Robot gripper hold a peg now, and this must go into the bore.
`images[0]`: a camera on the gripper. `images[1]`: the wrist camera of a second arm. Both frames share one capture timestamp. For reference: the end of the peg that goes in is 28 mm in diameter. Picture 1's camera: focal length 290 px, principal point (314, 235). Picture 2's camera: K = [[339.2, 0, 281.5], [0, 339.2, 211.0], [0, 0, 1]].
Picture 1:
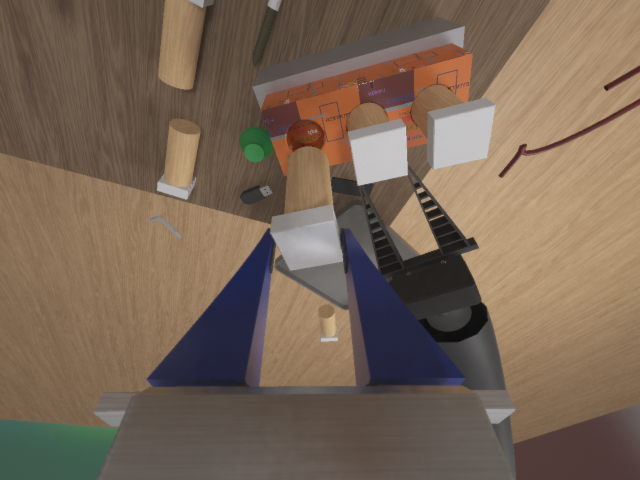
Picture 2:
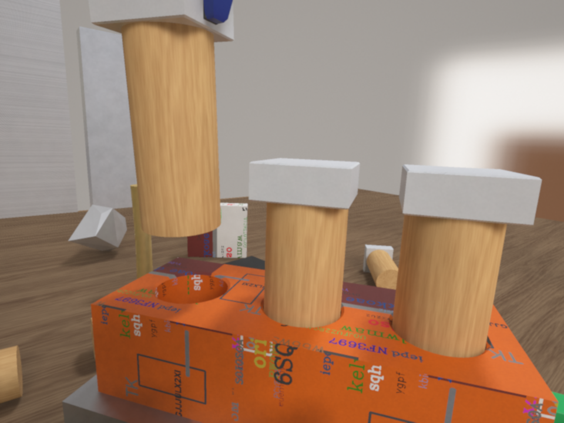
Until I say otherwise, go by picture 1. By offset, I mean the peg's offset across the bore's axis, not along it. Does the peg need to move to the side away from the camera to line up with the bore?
No
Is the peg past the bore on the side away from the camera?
Yes
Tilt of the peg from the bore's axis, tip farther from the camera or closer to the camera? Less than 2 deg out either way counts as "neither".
Closer
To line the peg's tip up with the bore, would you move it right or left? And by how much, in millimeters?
2.3 mm left
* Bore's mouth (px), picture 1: (305, 139)
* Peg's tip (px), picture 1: (308, 165)
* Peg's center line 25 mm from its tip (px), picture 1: (308, 187)
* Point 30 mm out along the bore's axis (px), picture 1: (305, 158)
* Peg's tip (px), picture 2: (182, 224)
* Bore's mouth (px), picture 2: (192, 286)
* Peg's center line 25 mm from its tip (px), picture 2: (177, 156)
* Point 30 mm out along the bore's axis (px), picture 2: (190, 213)
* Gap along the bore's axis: 27.2 mm
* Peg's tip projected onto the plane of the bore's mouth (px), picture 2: (184, 293)
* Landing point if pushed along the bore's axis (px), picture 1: (308, 147)
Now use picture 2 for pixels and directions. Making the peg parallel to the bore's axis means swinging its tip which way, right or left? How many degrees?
2.4 deg left
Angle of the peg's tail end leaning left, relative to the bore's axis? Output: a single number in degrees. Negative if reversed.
2.4
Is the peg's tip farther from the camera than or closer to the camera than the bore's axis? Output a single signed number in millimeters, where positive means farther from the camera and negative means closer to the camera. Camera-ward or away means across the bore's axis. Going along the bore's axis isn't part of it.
-5.9
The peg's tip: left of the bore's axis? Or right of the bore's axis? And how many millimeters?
3.1 mm left
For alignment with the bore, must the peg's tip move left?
No
